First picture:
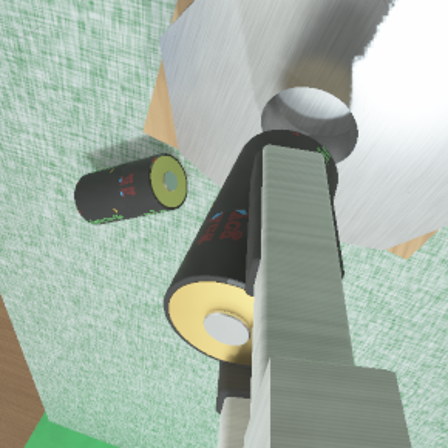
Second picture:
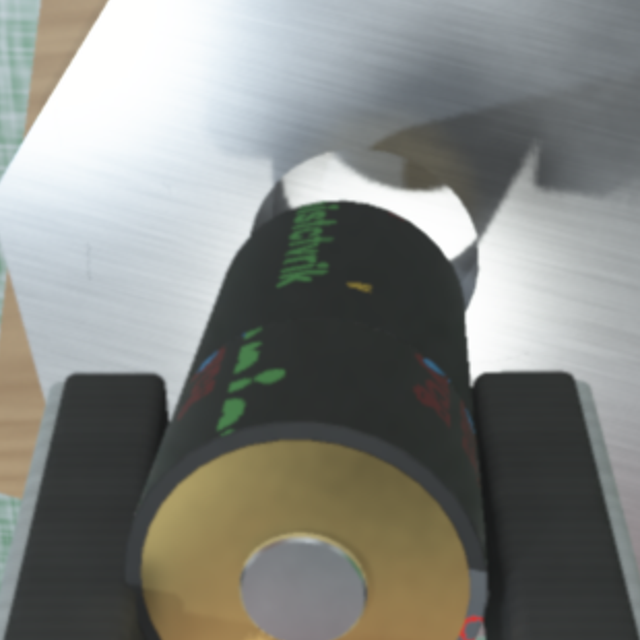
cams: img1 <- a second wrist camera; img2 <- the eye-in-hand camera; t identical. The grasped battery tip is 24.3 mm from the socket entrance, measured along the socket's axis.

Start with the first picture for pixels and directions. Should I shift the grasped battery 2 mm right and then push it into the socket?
Not yet. Swing the grasped battery's tail end 5 deg away from the camera, pivoting on its tip. Then make that move, and guide it straight in.
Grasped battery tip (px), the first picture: (287, 172)
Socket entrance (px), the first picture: (308, 129)
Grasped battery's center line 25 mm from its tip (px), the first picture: (267, 223)
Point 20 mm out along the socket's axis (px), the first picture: (295, 165)
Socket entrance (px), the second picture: (362, 261)
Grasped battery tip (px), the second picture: (341, 315)
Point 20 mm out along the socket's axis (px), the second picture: (343, 313)
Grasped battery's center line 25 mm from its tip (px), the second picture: (329, 401)
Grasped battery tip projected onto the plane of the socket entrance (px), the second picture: (364, 251)
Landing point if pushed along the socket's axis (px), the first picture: (304, 127)
